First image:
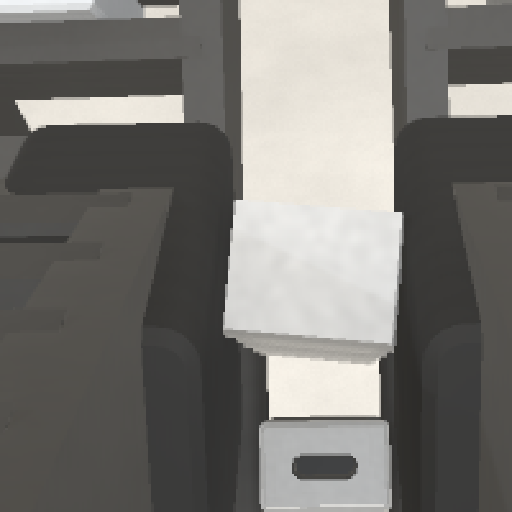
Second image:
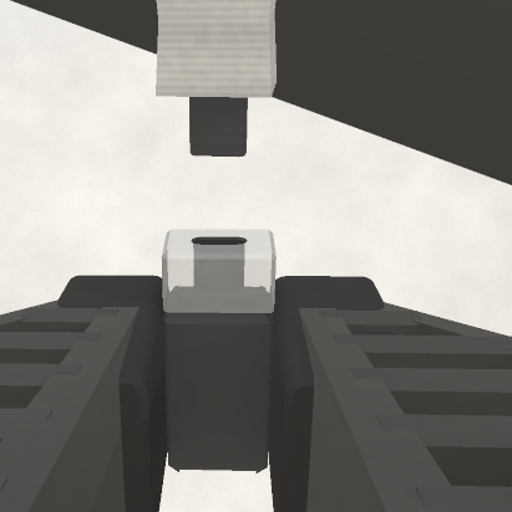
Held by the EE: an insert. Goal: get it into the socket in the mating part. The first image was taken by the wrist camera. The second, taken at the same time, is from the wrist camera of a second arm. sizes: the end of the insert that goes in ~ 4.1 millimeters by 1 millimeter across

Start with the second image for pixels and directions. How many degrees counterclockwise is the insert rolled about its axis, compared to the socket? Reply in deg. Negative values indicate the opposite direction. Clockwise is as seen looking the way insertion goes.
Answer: -6.5
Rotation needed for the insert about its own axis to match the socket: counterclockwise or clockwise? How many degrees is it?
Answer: 6.5 degrees counterclockwise
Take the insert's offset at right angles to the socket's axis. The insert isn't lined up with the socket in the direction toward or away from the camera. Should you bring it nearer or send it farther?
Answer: Farther
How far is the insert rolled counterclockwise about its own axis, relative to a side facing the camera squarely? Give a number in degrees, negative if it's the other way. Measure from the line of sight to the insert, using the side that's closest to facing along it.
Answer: -7.2
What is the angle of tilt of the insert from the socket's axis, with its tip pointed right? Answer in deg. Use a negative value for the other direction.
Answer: 0.0
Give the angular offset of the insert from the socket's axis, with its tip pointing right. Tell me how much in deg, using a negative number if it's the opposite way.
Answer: 0.0
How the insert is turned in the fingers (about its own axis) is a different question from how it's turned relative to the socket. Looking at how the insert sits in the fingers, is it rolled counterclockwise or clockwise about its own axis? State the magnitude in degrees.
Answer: 5.8 degrees clockwise
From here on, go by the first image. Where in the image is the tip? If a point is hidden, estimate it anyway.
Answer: (320, 318)
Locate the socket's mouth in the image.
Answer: (324, 467)
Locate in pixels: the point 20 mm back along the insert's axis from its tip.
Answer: (317, 303)
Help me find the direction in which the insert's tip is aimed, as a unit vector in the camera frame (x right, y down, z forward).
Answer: [0.08, 0.09, 0.99]
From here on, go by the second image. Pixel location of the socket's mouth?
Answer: (219, 240)
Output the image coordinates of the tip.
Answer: (218, 154)
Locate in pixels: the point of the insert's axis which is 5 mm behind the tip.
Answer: (218, 82)
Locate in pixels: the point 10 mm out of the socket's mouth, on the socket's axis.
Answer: (219, 128)
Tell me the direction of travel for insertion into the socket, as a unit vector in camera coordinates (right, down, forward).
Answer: [0.02, 0.88, 0.47]
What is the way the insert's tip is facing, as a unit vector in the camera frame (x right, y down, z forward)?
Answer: [0.02, 0.88, 0.47]
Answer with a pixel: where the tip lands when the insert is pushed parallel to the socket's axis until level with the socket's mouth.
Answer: (217, 290)
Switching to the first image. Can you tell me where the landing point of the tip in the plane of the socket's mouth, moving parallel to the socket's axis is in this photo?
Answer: (320, 324)
